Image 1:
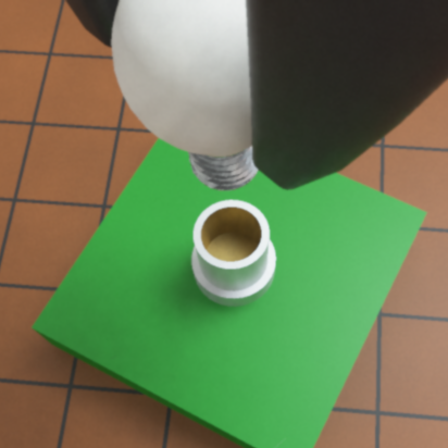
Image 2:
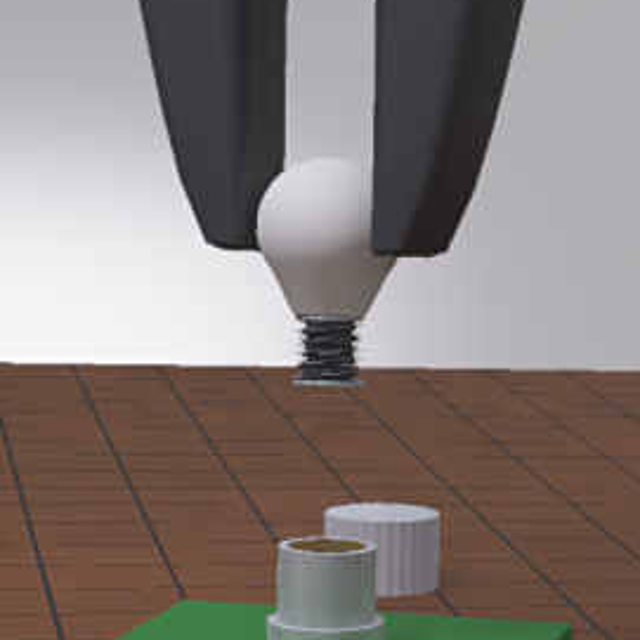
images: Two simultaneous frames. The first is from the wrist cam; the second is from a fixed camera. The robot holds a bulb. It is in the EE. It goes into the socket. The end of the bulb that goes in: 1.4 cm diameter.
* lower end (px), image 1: (226, 160)
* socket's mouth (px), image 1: (231, 233)
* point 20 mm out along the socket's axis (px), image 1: (227, 191)
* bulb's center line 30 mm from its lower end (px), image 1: (211, 57)
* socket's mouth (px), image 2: (327, 545)
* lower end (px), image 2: (328, 386)
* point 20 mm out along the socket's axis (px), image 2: (329, 446)
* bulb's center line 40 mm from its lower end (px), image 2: (331, 182)
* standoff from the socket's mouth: 32.0 mm
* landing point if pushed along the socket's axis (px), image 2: (325, 545)
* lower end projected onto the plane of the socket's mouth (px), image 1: (232, 234)

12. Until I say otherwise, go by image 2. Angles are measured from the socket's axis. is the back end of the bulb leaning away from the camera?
yes

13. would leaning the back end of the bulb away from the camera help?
no

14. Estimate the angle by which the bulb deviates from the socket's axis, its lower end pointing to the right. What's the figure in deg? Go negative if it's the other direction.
0

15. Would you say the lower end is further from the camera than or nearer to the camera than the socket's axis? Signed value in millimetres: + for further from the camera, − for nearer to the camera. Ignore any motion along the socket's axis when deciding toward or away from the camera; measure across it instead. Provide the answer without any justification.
0.2

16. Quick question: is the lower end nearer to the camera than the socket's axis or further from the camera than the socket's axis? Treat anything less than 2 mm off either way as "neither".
neither
